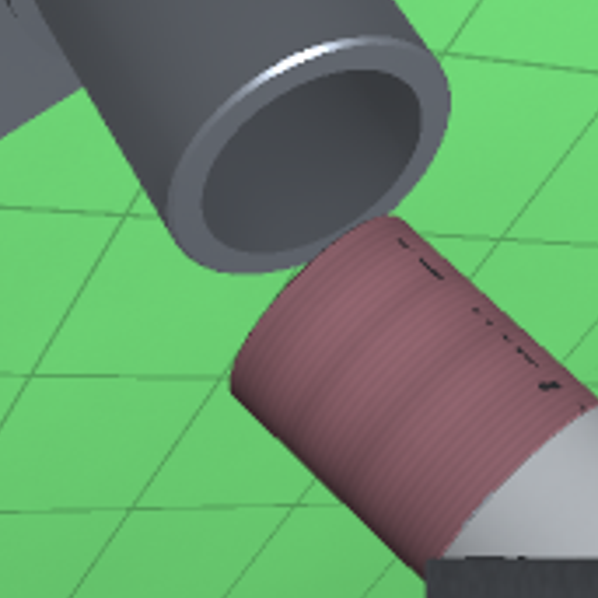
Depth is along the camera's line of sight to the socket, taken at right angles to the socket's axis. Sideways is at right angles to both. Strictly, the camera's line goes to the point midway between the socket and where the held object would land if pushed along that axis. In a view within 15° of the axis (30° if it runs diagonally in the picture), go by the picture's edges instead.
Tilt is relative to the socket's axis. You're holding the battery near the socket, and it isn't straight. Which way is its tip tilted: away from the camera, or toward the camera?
toward
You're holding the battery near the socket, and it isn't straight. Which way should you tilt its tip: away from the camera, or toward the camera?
away
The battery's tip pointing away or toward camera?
toward
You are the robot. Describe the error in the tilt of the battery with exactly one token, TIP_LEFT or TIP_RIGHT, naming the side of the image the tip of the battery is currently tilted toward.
TIP_LEFT
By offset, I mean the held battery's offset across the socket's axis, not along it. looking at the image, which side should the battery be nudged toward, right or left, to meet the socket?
right
